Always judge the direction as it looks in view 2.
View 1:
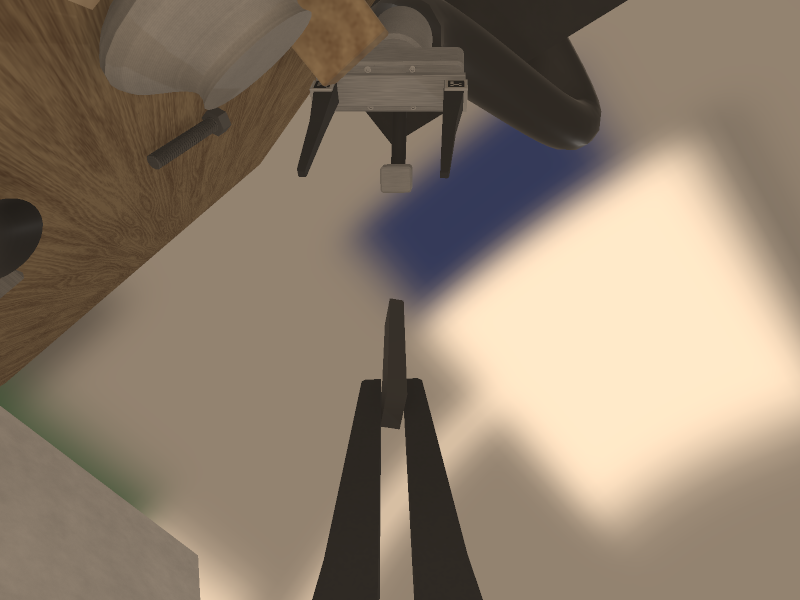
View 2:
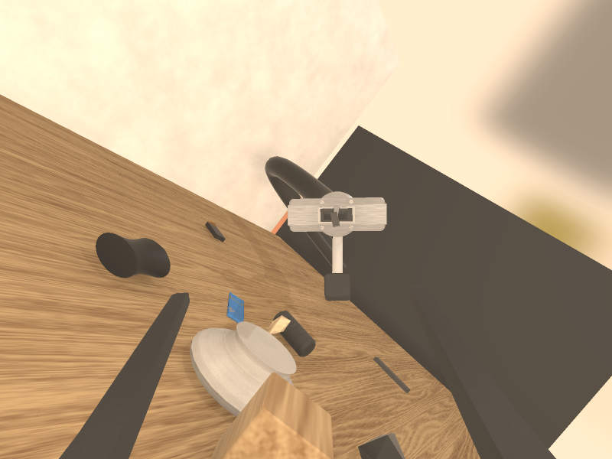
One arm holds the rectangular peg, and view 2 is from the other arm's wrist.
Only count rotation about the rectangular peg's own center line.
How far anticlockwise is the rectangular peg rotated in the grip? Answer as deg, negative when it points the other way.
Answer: 11.2
